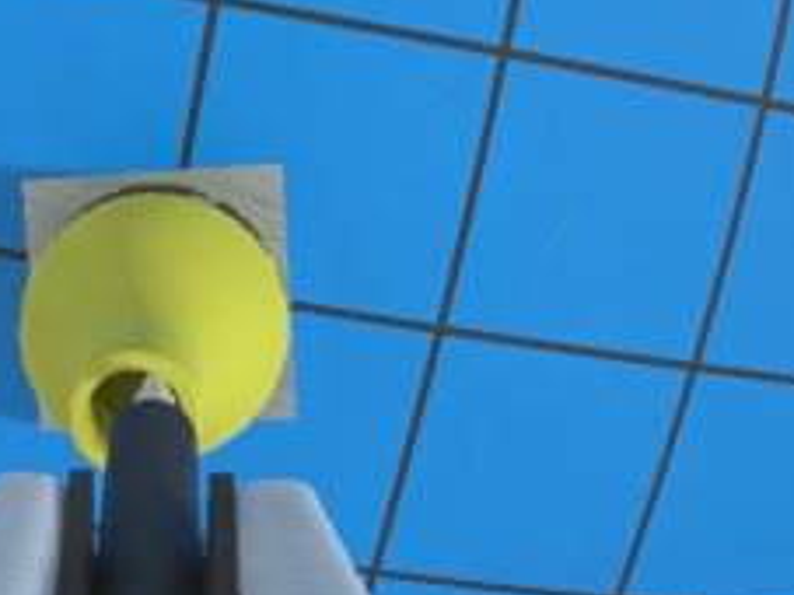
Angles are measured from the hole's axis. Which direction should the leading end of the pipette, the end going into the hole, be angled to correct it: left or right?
right
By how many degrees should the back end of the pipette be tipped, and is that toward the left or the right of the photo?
2°, toward the left.
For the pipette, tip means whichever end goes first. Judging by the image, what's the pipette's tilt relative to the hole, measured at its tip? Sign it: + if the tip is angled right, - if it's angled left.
-2°
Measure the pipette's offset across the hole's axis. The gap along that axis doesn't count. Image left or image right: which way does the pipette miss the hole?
Image right
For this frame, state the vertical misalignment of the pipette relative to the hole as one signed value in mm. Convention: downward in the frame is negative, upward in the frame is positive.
+4.7 mm
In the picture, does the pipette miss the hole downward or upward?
It misses upward in the picture.
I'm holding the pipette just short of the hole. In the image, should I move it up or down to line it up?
down
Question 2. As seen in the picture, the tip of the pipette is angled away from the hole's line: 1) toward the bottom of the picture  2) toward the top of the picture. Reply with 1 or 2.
2
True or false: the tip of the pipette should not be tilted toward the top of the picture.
True
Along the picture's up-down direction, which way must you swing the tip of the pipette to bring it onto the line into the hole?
Downward
